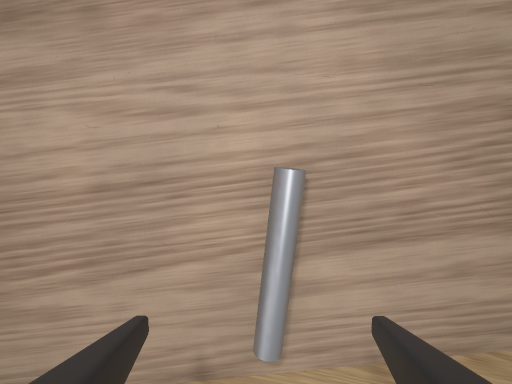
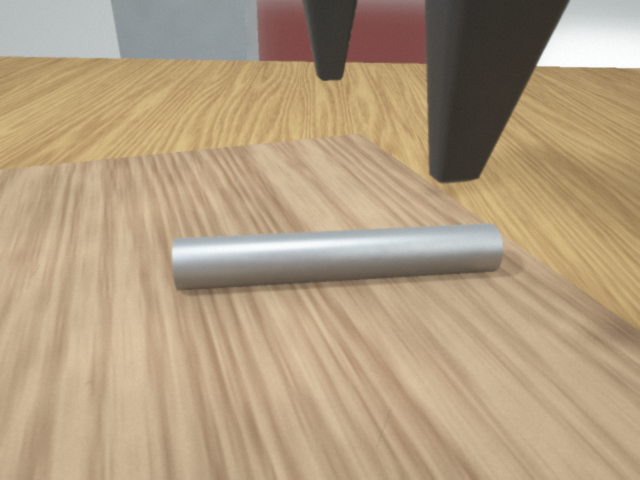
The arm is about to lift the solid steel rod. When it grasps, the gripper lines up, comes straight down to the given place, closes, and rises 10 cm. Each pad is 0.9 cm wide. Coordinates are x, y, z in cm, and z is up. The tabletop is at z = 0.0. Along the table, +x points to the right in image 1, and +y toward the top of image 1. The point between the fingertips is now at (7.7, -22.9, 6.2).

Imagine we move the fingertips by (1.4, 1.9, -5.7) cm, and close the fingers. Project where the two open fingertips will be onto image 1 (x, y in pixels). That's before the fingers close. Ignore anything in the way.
(205, 238) and (360, 238)

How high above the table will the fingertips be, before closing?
0.5 cm

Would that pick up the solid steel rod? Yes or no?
Yes

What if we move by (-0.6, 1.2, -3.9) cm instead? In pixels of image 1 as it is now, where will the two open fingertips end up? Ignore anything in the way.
(162, 261) and (333, 261)

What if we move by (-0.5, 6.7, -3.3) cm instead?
(155, 159) and (343, 158)
